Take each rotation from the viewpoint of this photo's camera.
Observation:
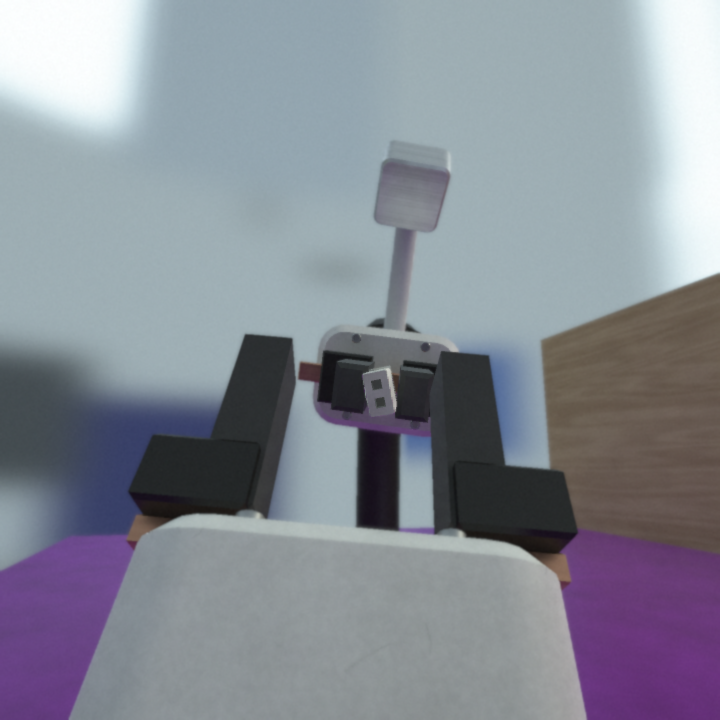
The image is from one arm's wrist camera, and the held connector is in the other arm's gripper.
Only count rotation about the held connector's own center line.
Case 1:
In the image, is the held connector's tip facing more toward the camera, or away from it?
toward
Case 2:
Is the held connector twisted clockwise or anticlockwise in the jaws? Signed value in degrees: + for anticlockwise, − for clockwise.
18
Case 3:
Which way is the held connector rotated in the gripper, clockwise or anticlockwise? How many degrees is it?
anticlockwise, 18 degrees
